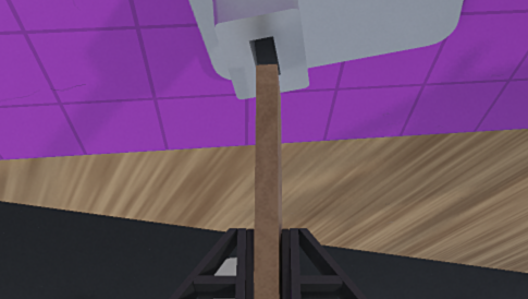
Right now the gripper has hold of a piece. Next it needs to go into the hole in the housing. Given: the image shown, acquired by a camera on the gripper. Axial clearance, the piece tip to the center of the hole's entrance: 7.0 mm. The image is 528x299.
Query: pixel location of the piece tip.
[269, 82]

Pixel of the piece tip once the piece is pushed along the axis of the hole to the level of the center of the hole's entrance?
[266, 58]

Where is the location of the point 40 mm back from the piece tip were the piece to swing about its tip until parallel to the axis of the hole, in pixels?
[288, 244]

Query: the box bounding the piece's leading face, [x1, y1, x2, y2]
[256, 64, 280, 99]

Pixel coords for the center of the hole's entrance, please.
[265, 58]

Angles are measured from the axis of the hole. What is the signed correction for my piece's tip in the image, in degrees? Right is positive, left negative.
-6°

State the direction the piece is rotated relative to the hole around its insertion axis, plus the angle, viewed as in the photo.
clockwise, 4°

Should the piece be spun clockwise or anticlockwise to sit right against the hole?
anticlockwise

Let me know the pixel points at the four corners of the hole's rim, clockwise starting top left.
[248, 40], [273, 36], [280, 74], [258, 78]

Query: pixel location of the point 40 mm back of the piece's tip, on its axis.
[269, 247]

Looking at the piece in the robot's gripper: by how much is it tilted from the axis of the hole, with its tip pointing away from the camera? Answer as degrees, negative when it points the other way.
-1

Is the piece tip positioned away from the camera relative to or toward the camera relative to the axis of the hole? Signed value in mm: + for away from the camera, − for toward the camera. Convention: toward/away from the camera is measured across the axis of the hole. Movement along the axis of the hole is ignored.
0

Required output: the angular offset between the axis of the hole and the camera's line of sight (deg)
48°

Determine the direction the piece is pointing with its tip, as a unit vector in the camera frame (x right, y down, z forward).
[0.00, -0.93, 0.37]
